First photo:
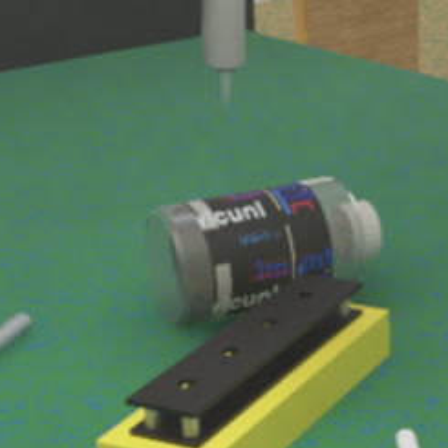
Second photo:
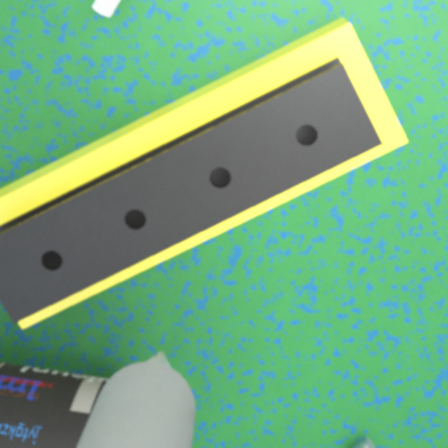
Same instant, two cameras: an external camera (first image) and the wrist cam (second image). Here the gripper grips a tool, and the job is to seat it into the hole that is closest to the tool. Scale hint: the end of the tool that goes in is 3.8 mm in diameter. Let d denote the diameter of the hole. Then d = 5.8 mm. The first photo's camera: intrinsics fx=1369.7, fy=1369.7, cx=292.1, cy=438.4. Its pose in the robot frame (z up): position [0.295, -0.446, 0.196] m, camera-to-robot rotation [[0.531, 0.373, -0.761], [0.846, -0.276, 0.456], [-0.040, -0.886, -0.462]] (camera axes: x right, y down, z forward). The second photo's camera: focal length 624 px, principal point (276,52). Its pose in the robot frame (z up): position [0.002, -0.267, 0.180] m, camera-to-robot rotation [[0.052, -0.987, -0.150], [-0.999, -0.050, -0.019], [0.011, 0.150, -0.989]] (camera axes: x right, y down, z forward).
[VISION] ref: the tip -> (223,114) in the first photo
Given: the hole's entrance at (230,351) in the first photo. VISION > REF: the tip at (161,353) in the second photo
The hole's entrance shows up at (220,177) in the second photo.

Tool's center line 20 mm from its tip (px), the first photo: (223,48)
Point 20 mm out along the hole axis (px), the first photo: (227,292)
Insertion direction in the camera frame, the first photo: [0.04, 0.89, 0.46]
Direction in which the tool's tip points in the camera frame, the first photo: [-0.03, 0.78, 0.63]
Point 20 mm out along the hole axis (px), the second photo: (213,207)
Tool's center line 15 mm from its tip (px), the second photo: (147,405)
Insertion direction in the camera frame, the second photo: [-0.01, -0.15, 0.99]
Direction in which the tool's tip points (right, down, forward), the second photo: [-0.07, 0.05, 1.00]
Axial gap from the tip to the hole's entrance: 75.4 mm
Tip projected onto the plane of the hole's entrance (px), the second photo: (210,176)
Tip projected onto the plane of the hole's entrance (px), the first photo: (238,349)
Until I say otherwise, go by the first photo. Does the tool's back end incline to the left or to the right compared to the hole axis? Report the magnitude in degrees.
3 degrees right
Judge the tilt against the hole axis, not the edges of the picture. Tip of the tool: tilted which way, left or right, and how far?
3° to the left
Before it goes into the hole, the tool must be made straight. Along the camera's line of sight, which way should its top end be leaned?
Away from the camera
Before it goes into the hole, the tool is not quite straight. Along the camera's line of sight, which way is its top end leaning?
Toward the camera
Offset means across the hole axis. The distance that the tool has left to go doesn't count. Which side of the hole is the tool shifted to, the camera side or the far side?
The far side, 1.0 mm.
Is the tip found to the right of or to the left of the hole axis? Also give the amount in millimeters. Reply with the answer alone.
2.6 mm right
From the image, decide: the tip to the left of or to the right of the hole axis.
Right
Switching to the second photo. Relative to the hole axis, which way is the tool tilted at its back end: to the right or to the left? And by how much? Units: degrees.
0 degrees
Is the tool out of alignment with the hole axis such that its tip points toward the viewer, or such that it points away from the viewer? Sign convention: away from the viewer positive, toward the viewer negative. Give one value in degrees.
12
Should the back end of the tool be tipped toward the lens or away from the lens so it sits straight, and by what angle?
Away from the lens, 12°
